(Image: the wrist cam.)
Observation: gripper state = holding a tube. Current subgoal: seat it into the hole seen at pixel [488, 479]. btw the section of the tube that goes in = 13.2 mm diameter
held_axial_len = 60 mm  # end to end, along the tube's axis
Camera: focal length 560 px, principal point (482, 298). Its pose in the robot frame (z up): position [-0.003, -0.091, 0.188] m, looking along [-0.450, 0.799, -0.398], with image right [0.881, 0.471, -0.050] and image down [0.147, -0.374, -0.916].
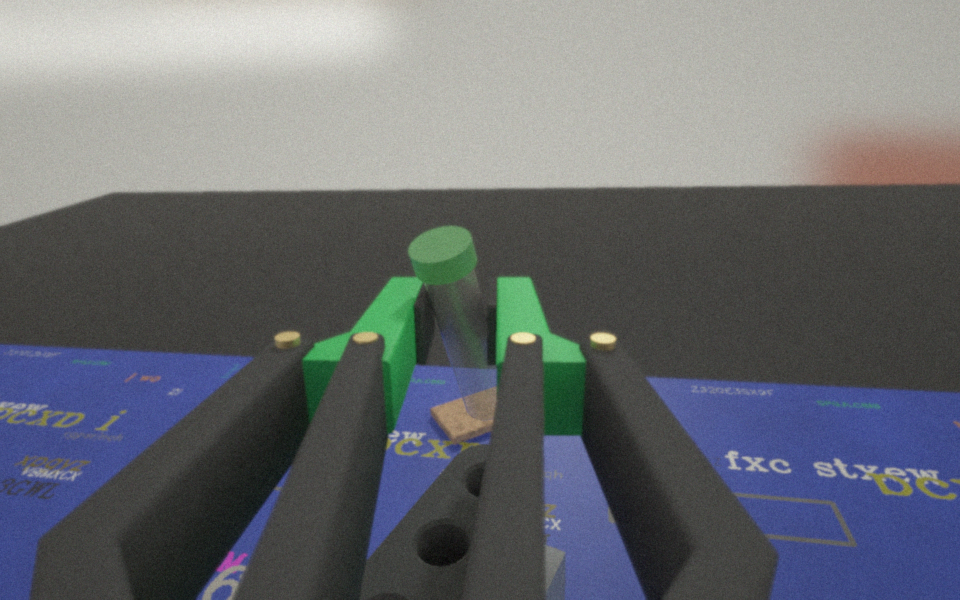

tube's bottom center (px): (487, 405)
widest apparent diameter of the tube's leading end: 38 px
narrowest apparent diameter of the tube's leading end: 29 px
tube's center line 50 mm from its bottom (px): (449, 276)
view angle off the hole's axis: 49°
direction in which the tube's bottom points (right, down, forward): [0.20, 0.77, 0.60]
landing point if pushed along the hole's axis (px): (489, 446)

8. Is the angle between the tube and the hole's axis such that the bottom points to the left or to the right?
right

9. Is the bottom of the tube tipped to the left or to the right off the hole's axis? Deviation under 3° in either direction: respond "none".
right

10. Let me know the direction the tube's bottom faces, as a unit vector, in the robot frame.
[0.02, 0.29, -0.96]

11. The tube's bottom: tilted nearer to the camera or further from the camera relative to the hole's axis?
further

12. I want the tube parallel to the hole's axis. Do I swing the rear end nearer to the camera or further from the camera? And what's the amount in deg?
further, 14°

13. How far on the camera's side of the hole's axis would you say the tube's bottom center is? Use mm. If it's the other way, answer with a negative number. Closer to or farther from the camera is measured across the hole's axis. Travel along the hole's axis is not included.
-15.0

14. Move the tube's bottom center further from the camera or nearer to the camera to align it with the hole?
nearer

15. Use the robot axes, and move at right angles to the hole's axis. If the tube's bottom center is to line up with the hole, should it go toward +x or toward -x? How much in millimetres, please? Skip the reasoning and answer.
+x, 6.6 mm

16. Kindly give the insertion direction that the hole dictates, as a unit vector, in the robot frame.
[0.00, 0.00, -1.00]

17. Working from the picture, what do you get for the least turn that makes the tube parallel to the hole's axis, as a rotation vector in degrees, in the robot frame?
[-17, 1, 0]

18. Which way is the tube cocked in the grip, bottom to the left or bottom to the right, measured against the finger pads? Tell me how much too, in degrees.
right, 11°
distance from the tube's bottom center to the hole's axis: 15.1 mm
